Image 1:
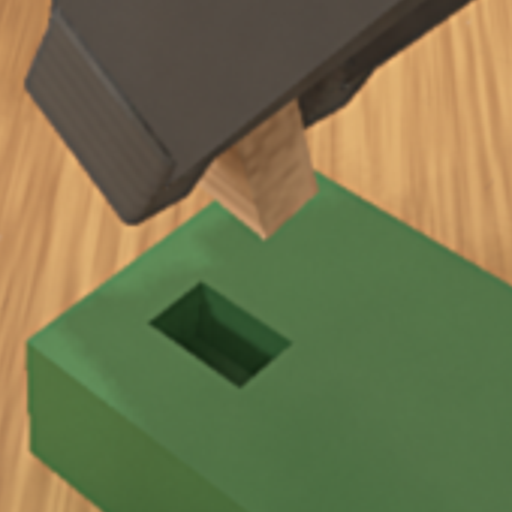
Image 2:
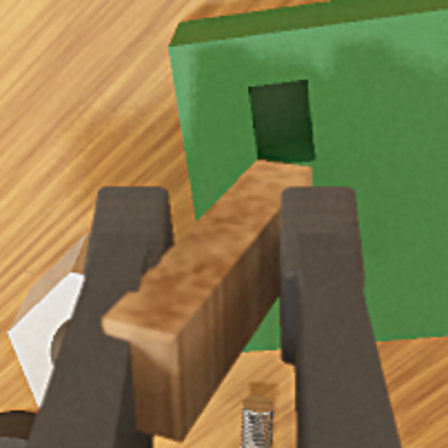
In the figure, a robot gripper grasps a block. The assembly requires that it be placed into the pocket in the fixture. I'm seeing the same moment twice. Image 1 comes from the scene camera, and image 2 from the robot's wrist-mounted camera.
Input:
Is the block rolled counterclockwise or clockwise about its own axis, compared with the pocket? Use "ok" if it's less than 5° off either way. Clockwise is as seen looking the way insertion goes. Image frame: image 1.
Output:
clockwise
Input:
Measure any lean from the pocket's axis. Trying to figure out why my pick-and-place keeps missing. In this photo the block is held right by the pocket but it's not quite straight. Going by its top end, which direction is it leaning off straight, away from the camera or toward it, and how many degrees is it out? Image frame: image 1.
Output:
Toward the camera, 16°
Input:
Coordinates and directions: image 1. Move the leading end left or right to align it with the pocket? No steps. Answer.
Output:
left
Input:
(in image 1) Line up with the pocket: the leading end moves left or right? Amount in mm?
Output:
2.3 mm left
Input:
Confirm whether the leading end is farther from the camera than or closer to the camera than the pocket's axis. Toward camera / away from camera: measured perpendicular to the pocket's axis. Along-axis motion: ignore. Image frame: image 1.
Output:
closer
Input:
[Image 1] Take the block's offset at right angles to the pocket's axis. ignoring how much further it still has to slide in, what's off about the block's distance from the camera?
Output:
it's too close
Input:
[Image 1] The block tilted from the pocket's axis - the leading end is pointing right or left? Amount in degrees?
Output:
13° right
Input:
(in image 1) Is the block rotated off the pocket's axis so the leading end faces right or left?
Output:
right
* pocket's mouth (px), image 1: [219, 332]
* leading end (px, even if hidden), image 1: [251, 185]
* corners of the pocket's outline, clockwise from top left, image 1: [147, 323], [201, 280], [293, 343], [239, 389]
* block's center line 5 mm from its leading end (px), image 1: [244, 163]
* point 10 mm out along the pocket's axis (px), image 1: [224, 282]
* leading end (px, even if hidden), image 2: [285, 203]
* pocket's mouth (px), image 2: [282, 124]
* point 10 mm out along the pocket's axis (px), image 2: [284, 141]
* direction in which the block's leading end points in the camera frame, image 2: [0.44, -0.35, 0.83]
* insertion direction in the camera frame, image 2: [0.10, -0.35, 0.93]
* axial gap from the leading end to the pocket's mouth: 30.1 mm
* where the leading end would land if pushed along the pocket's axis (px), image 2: [280, 141]
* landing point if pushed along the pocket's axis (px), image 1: [235, 349]
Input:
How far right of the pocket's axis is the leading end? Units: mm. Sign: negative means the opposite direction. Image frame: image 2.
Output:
-0.7
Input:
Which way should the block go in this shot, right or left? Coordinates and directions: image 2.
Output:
It should go right.
